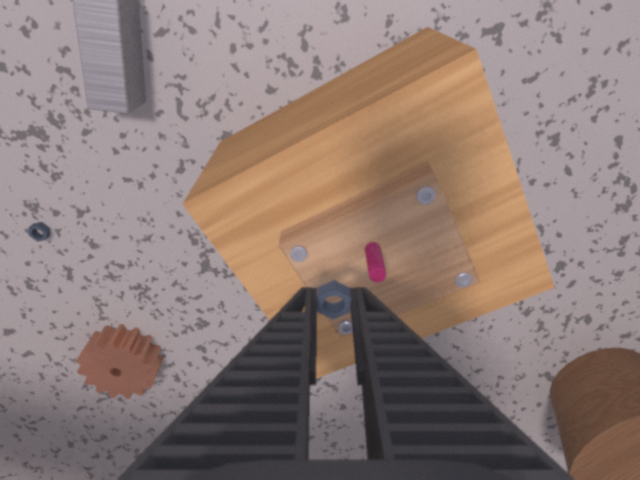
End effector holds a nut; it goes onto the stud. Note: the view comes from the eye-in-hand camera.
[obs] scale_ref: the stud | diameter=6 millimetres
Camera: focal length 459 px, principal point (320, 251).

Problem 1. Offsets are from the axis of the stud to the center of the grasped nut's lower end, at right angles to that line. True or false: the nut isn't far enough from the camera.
True
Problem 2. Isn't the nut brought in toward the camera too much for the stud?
Yes
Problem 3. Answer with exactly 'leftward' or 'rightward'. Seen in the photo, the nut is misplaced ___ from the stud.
leftward
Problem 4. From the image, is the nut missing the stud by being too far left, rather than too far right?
Yes
